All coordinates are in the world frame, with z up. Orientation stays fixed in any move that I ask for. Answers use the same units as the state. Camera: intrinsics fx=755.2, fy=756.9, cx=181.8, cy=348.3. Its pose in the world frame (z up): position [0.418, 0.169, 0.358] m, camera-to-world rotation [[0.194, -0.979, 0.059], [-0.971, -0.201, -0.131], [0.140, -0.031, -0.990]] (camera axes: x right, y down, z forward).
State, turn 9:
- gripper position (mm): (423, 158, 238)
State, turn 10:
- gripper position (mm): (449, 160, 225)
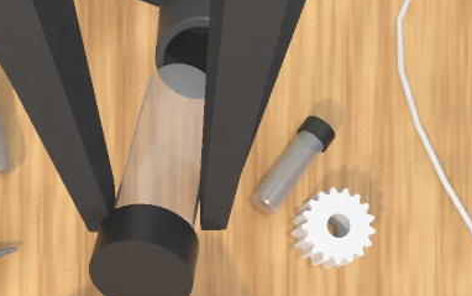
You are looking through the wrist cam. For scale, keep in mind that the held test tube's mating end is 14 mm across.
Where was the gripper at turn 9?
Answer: (423, 158, 238)
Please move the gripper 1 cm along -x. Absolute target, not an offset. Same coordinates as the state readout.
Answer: (439, 160, 225)
